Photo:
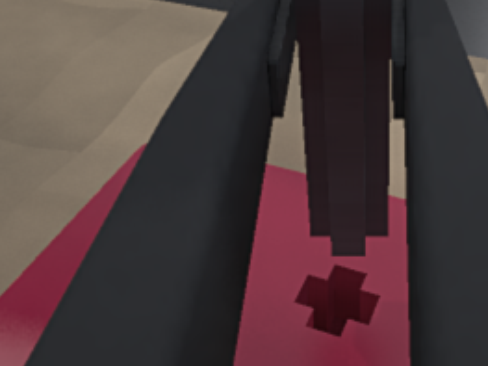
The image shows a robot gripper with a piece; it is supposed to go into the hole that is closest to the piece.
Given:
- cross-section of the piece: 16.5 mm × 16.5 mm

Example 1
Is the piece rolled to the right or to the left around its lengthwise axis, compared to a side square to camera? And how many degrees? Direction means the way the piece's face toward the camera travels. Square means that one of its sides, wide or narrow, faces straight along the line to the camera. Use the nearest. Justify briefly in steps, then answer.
Across its tip, its midline runs from [311, 222] to [388, 223]
Square to the camera, that would run from [311, 224] to [388, 221]
So it's rolled about 4° to the left
Answer: 4° left
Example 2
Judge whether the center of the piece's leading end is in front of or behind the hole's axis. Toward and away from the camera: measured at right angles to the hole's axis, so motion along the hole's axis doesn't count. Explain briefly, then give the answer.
Tip at [350, 223], hole at [337, 298]
Gap along the axis ≈ 19.9 mm
Pushed straight in, it lands at [348, 288]
Its miss has a component of 9.9 px away from the viewer
Scale that way ≈ 3.73 px/mm
Offset = 9.9 / 3.73 = 2.7 mm
Answer: Behind
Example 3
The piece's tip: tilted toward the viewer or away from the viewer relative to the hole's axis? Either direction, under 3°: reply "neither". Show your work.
Tip at [350, 223]
50 mm back along its center line: [345, 39]
If it were straight, that would be at [353, 22]
The difference has a component of 15.2 px toward the viewer
At about 2.87 px/mm, that's 15.2 / 2.87 = 5.3 mm
Its rear end leans asin(5.3 / 50) = 6° that way, so its tip points away from the viewer
Answer: Away
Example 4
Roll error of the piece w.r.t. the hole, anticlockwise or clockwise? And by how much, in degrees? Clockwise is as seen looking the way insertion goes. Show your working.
Across its tip, its midline runs from [311, 222] to [388, 223]
Matched to the hole, that would run from [314, 213] to [386, 233]
So it's rolled about 18° anticlockwise
Answer: 18° anticlockwise
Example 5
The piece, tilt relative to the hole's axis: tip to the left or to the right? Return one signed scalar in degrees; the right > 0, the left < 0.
2
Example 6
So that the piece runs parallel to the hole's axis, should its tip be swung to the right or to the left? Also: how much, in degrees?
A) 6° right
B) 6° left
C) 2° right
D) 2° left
D
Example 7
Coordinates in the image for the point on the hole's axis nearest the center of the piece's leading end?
[338, 232]
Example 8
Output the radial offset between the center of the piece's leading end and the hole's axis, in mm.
3.7
